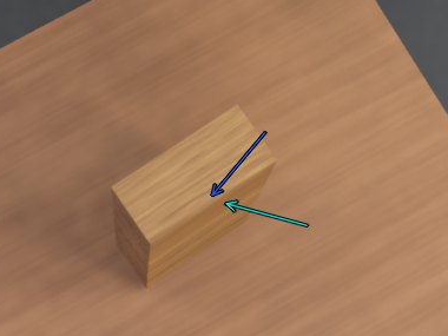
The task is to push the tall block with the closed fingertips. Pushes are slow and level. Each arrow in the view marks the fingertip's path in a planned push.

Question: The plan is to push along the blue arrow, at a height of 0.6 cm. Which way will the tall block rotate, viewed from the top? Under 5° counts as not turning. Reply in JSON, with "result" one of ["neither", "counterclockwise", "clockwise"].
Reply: {"result": "neither"}
